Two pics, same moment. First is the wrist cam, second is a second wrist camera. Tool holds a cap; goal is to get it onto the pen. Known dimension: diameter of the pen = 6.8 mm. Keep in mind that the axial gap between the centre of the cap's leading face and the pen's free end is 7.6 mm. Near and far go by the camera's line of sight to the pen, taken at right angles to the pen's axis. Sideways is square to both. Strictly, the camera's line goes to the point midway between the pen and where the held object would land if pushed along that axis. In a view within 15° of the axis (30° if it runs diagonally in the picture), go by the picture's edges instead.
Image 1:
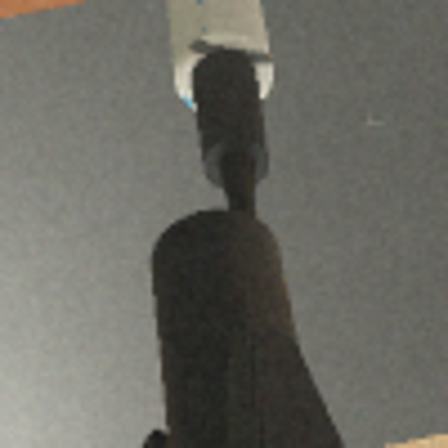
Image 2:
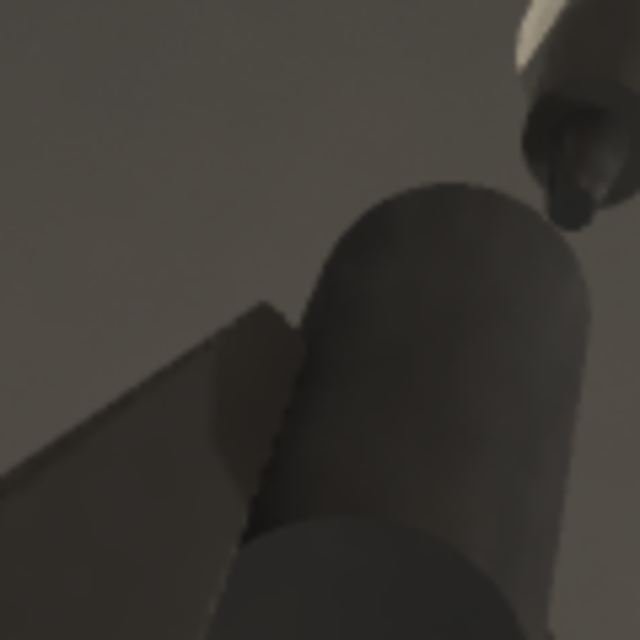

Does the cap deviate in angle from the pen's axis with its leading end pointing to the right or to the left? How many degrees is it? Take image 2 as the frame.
left, 2°
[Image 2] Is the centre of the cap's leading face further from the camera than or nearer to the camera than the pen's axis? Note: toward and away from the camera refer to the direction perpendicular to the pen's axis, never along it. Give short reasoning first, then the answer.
Image 2: leading end at [453, 314], pen at [570, 207]
Image 1: leading end at [215, 258], pen at [245, 231]
Let g be the gap along the axis, d the offset away from image 2's camera, and s the offset to the right in image 2
s ≈ -3.0 mm
In image 2 it looks 5.3 mm out along the axis: 0.3 g + 0.95 d + 0.03 s = 5.3
In image 1 it looks 1.9 mm out along the axis: 0.61 g - 0.12 d + 0.79 s = 1.9
Solving: g = 7.6 mm, d = 3.3 mm
Final answer: further
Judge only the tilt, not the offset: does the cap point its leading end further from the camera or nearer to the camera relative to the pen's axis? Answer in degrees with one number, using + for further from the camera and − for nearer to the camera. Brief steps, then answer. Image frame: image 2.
Leading end at [453, 314]
30 mm back along its center line: [370, 609]
If it were straight, that would be at [329, 624]
The difference has a component of 26.6 px nearer to the camera
At about 30.83 px/mm, that's 26.6 / 30.83 = 0.9 mm
Its rear end leans asin(0.9 / 30) = 2° that way, so its leading end points further from the camera
Final answer: 2
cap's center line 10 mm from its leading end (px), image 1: [227, 341]
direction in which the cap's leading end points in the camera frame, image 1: [-0.07, -0.48, 0.87]
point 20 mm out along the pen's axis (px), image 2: [518, 368]
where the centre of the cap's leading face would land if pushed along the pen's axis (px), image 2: [476, 256]
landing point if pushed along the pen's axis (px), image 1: [208, 203]
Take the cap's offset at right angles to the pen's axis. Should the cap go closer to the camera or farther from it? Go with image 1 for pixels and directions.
Farther
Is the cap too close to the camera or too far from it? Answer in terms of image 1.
Too close
